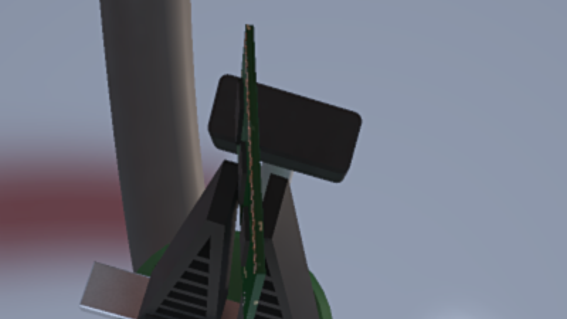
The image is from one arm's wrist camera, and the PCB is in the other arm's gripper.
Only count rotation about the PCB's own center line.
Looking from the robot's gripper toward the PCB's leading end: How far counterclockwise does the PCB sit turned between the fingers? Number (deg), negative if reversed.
-17
